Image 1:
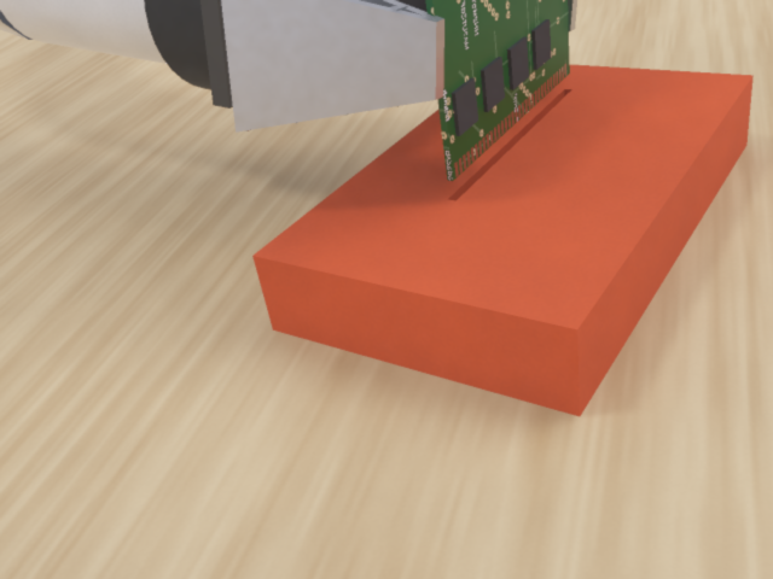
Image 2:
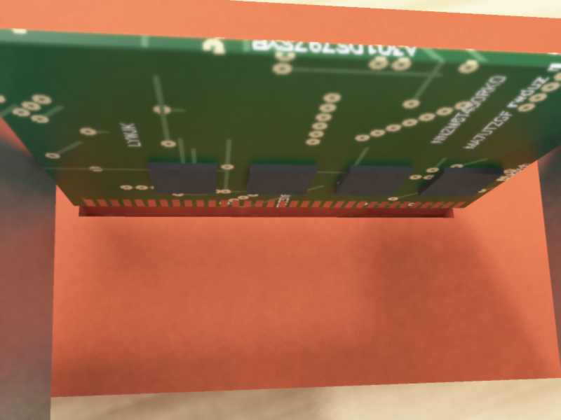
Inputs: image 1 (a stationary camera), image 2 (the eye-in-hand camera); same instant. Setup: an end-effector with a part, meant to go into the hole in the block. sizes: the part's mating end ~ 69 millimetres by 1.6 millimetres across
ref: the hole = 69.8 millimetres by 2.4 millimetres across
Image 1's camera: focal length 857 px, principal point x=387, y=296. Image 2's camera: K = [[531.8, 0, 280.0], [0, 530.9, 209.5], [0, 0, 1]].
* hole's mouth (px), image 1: x=516, y=139
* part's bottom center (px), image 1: x=514, y=122
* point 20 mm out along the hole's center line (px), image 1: x=510, y=64
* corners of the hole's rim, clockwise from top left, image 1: x=448, y=198, x=563, y=89, x=571, y=90, x=457, y=199
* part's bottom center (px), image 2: x=277, y=203
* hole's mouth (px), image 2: x=274, y=211
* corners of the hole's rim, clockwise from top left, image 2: x=83, y=203, x=449, y=206, x=451, y=217, x=82, y=216
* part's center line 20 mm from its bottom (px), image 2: x=294, y=160
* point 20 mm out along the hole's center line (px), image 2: x=289, y=172
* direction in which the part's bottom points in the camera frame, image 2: [-0.12, 0.29, 0.95]
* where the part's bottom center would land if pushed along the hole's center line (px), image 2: x=274, y=211
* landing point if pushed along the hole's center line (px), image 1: x=516, y=139

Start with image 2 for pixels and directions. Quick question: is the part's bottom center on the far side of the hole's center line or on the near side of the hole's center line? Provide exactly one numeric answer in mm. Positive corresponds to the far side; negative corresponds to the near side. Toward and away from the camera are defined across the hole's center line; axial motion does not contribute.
0.0
